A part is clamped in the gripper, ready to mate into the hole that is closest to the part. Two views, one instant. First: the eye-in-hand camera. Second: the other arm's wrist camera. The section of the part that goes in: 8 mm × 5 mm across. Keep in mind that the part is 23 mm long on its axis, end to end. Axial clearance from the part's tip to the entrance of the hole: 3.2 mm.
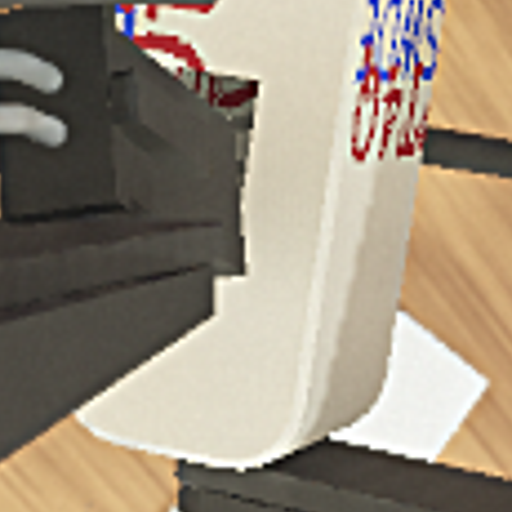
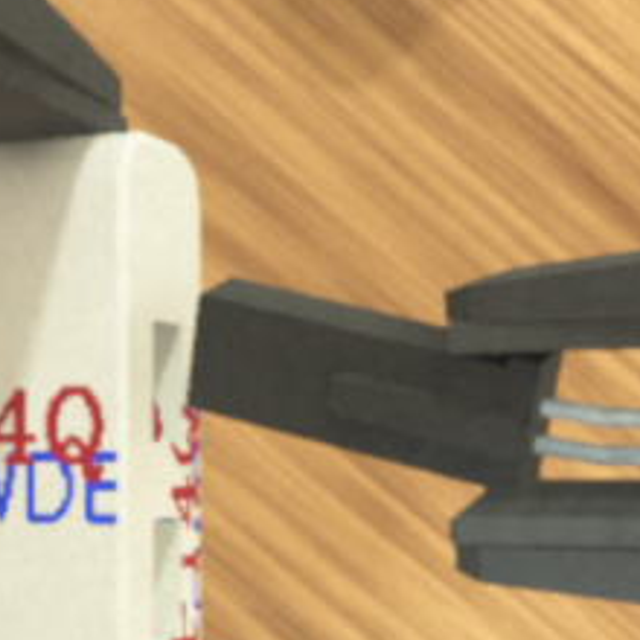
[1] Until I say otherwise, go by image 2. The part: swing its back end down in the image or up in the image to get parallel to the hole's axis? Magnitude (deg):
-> up, 15 deg
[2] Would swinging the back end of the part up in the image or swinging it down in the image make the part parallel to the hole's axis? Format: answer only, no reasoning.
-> up
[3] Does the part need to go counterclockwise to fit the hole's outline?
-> No
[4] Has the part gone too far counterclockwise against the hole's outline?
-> Yes
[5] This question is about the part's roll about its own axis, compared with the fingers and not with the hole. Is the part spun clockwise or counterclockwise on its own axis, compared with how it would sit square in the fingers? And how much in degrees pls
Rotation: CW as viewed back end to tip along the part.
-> counterclockwise, 8 deg
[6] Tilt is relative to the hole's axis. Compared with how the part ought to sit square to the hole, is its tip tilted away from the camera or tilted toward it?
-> Away from the camera
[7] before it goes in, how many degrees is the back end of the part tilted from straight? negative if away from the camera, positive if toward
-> +2°
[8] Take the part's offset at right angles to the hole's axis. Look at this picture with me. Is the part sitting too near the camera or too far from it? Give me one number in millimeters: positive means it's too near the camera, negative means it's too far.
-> +1.1 mm
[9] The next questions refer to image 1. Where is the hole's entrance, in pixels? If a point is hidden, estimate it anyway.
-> (201, 149)
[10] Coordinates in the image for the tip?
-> (195, 206)
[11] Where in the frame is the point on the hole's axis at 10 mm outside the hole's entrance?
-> (133, 156)
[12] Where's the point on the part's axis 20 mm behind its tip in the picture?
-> (72, 121)
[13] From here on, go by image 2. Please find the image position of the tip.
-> (205, 340)
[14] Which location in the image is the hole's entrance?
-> (167, 382)
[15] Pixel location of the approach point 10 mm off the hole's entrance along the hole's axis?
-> (308, 379)
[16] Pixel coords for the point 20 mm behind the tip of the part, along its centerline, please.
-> (493, 413)
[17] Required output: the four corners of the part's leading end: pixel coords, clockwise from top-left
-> (196, 292), (227, 275), (214, 386), (183, 406)
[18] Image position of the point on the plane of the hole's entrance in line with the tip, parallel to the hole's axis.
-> (161, 342)
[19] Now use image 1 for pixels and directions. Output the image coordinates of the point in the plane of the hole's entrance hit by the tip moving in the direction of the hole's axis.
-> (216, 203)
